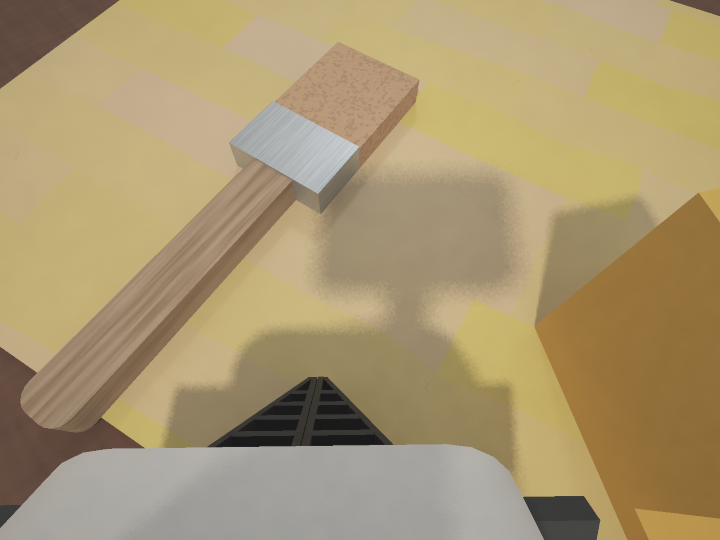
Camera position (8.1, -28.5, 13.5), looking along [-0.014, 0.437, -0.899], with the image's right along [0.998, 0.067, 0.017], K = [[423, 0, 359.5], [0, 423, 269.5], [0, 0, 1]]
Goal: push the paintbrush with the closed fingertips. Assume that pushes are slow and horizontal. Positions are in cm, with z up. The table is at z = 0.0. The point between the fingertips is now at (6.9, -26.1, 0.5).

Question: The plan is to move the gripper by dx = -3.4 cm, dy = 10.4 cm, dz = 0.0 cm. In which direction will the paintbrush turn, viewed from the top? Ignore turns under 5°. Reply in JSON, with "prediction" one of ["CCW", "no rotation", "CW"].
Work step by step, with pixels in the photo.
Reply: The push goes from (318, 384) to (264, 120).
In the photo, it goes mostly up.
The center of mass is at (273, 180).
The push's line passes through the center of mass.
Pushing up, through the center of mass, slides it with almost no turn.
Answer: {"prediction": "no rotation"}

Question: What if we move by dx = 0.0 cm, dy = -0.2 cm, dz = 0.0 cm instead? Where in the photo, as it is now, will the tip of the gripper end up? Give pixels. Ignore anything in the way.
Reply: (317, 391)
